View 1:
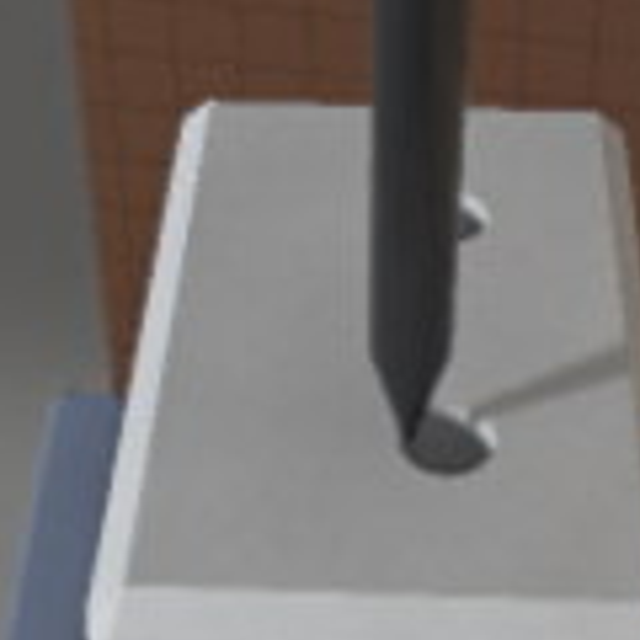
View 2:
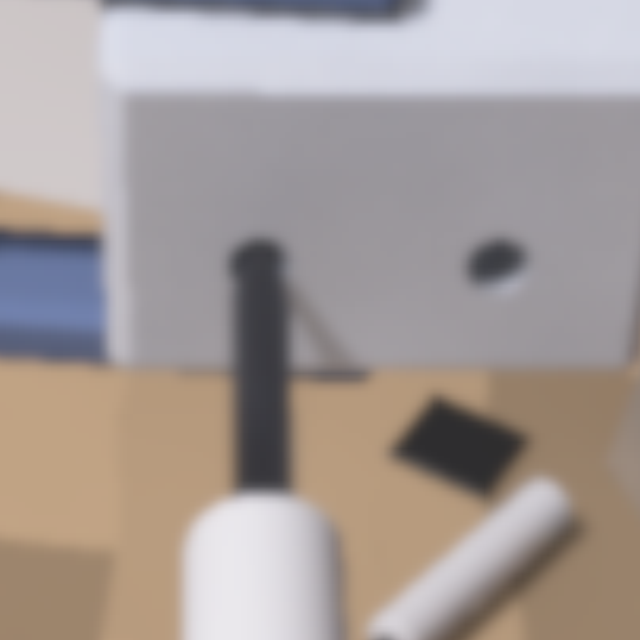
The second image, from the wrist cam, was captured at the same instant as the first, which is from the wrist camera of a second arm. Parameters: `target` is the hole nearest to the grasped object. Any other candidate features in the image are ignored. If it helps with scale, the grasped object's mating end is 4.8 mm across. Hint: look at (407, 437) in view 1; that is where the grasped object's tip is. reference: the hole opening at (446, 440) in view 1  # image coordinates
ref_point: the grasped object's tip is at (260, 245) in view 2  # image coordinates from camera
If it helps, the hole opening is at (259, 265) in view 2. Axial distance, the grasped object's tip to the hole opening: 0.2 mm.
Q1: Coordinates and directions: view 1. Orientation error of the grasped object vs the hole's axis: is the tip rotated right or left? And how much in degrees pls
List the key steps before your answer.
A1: Tip at (407, 437)
20 mm back along its center line: (416, 163)
If it were straight, that would be at (417, 159)
The difference has a component of 0.5 px left
At about 19.39 px/mm, that's 0.5 / 19.39 = 0.0 mm
Its back end leans asin(0.0 / 20) = 0° that way
Final answer: 0°
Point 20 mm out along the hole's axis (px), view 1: (460, 163)
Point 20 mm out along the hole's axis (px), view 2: (265, 409)
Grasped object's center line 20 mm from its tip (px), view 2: (262, 388)
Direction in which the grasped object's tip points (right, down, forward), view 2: [-0.02, -0.70, 0.71]
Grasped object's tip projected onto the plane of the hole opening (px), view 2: (260, 244)
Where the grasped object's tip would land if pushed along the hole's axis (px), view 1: (407, 439)
